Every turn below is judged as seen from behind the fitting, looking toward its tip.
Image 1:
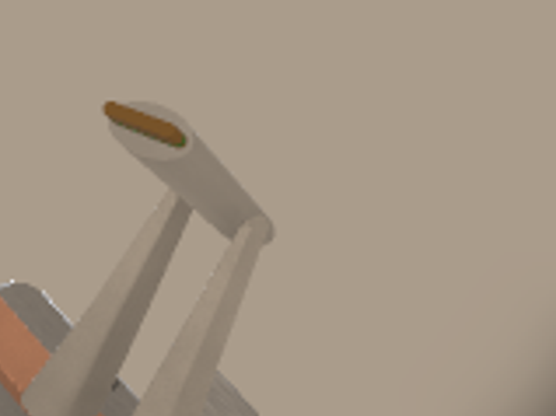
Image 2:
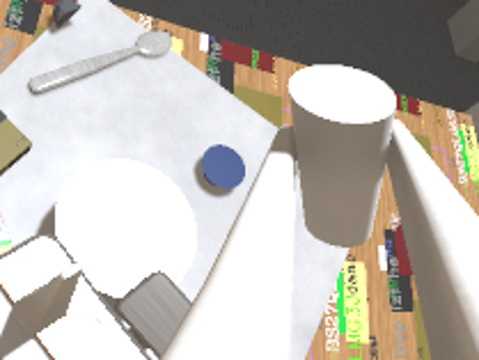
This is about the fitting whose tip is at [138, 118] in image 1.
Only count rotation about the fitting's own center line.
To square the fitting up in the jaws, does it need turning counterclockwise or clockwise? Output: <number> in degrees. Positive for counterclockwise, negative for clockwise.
19
